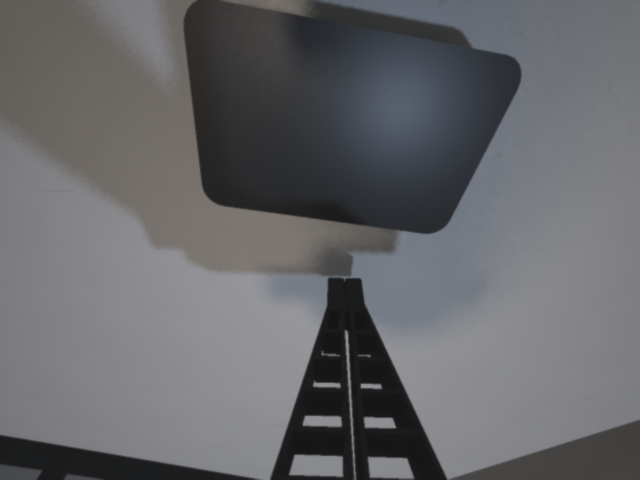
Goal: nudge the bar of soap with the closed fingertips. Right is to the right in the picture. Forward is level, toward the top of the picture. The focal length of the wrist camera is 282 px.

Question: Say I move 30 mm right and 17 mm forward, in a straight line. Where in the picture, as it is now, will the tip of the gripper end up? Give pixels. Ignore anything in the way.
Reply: [413, 263]

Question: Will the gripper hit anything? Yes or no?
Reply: No

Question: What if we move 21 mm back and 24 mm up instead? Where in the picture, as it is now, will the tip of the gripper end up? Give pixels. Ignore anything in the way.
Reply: [343, 358]

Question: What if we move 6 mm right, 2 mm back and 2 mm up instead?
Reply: [355, 293]

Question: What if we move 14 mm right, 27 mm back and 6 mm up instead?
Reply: [369, 332]
